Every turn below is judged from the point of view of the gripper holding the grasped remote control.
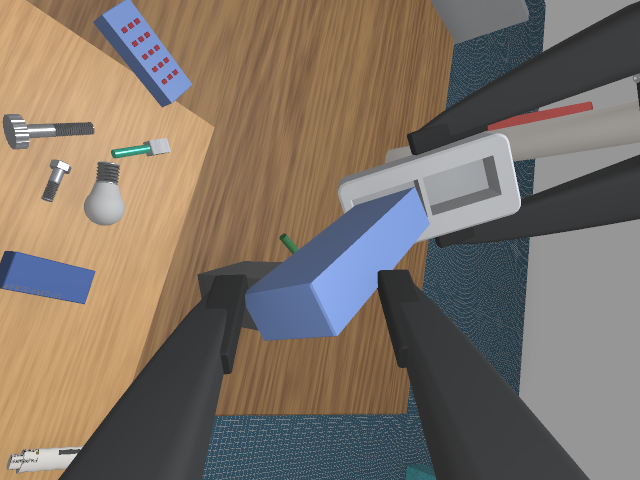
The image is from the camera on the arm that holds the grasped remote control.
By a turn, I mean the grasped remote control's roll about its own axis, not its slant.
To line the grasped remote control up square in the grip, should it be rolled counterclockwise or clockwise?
Clockwise
